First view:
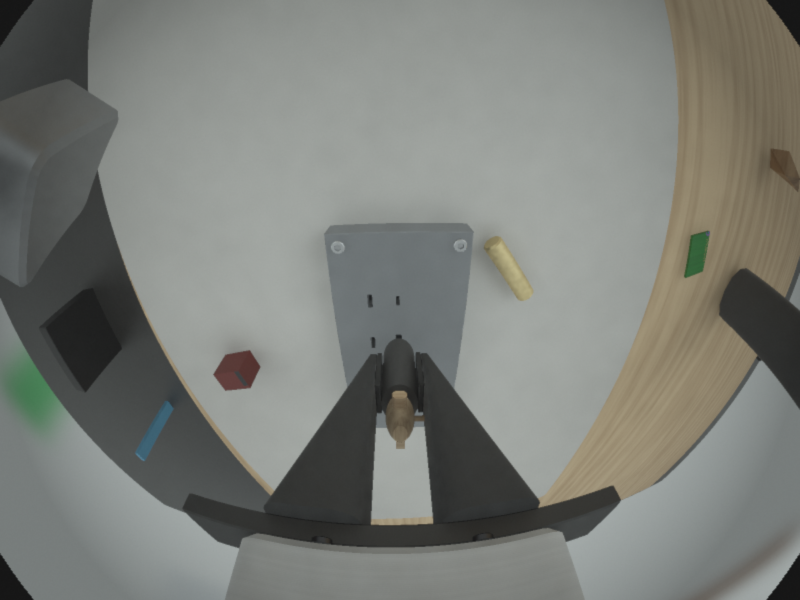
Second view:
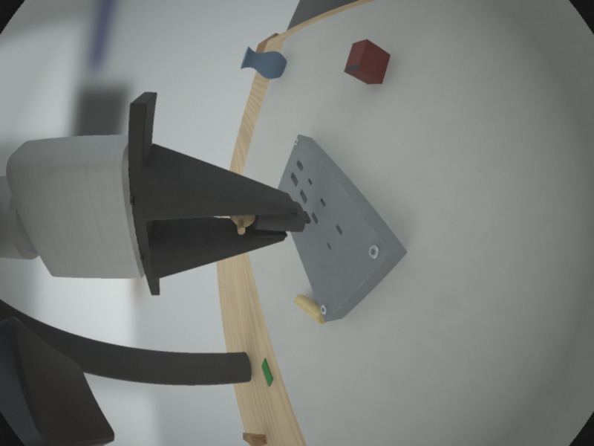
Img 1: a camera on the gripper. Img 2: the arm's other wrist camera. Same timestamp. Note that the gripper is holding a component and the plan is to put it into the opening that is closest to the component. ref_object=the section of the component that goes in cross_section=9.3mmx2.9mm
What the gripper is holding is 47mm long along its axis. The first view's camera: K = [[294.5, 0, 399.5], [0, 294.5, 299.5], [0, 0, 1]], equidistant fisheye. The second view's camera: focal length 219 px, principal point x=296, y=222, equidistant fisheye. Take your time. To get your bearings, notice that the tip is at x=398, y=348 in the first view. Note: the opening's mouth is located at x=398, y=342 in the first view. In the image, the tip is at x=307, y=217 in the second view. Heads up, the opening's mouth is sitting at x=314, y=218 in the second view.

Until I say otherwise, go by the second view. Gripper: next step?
It's lined up and straight, so guide it straight in.
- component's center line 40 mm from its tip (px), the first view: x=400, y=417
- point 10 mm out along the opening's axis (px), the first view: x=398, y=356
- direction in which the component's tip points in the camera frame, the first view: [-0.01, -0.51, 0.86]
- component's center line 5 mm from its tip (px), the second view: x=300, y=216
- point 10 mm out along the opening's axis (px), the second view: x=300, y=216
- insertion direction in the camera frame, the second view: [0.89, 0.08, 0.44]
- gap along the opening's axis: 0.0049 m
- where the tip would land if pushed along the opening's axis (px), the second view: x=314, y=218
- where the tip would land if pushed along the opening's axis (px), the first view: x=398, y=342
